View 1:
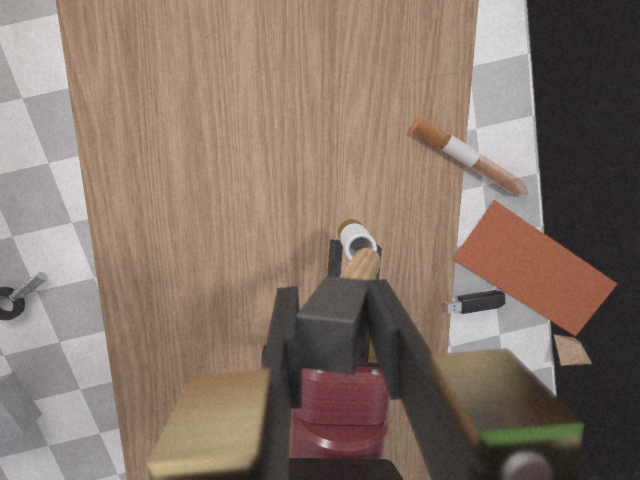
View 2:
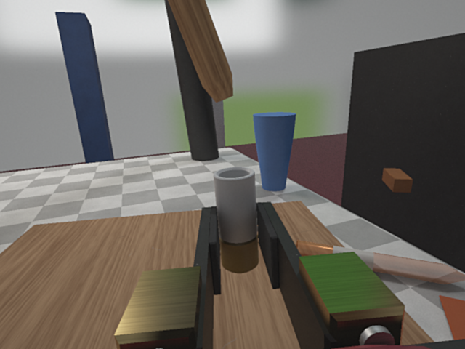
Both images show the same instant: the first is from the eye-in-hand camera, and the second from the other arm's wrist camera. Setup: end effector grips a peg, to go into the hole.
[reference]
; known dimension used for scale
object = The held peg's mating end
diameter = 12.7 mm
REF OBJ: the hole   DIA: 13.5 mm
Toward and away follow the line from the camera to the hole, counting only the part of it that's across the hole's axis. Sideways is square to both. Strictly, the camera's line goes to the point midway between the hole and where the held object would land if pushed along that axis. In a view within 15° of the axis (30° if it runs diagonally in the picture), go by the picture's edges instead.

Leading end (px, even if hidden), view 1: (368, 257)
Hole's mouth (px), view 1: (361, 249)
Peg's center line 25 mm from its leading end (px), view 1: (361, 272)
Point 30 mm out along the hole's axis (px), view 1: (371, 265)
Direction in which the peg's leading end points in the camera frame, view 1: [0.25, -0.22, 0.94]
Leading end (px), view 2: (224, 99)
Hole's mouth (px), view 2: (233, 172)
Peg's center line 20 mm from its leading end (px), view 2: (205, 48)
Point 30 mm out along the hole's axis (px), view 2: (228, 99)
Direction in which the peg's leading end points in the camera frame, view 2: [0.36, 0.88, 0.30]
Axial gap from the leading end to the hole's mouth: 30.0 mm
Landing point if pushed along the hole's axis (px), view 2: (229, 169)
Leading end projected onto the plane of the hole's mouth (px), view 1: (359, 241)
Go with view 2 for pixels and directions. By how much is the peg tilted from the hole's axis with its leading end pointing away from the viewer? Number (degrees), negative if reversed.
1
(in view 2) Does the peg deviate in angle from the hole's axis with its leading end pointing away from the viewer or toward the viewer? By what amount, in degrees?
1° away
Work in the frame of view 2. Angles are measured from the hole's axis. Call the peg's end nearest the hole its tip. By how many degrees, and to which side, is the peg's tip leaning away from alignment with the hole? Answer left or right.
17 degrees, right
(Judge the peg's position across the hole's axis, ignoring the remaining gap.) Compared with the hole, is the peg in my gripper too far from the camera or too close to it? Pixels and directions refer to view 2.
It's too far from the camera.
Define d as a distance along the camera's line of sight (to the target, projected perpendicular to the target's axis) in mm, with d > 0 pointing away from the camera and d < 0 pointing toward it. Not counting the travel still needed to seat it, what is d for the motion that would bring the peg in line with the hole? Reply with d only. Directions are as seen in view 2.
-4.2
